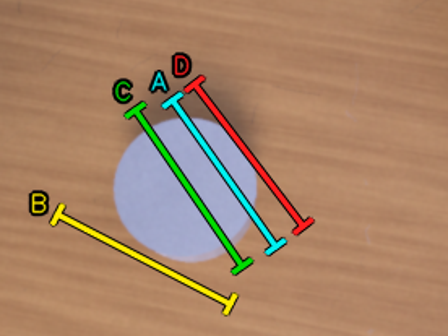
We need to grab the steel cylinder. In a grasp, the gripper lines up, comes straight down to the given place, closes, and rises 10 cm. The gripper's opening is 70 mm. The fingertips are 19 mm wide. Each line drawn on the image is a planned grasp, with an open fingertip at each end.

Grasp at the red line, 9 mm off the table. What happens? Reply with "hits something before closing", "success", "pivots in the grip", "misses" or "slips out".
slips out
